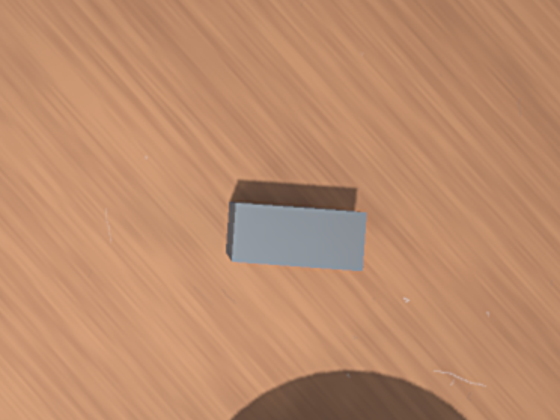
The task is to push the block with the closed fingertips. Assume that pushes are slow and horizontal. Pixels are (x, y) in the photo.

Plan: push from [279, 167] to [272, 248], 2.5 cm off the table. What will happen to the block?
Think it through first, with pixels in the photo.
In the photo, it goes mostly down.
The center of mass is at [291, 234].
The push's line passes left of the center of mass.
Pushing down, left of the center of mass, turns it counterclockwise.
Answer: It slides, and turns counterclockwise by about 45° (seen from above).
